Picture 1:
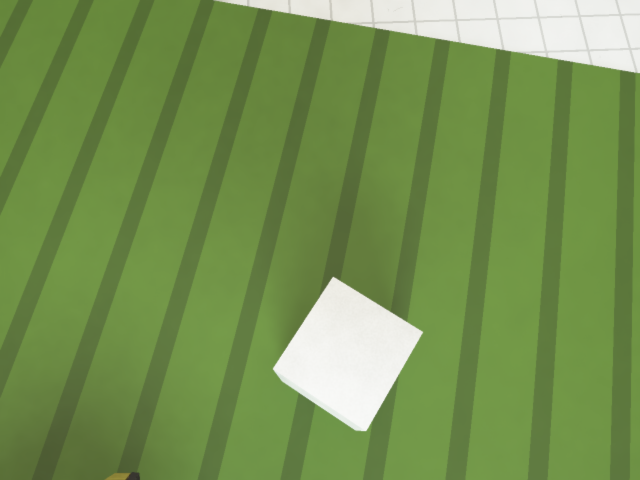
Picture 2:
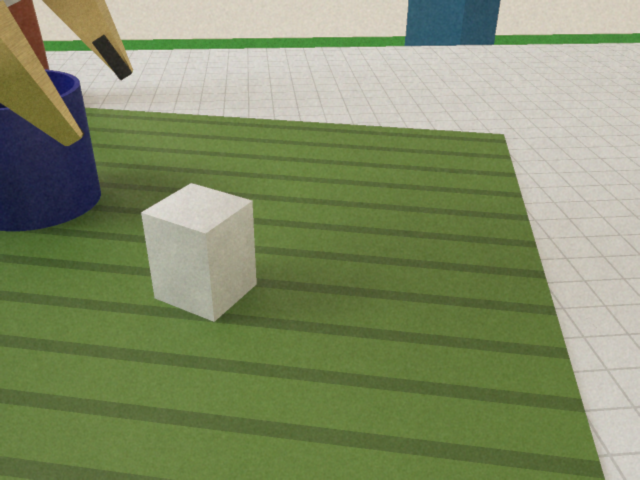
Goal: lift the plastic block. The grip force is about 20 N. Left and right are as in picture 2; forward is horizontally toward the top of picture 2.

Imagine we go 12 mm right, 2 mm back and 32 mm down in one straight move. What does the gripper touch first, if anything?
Nothing
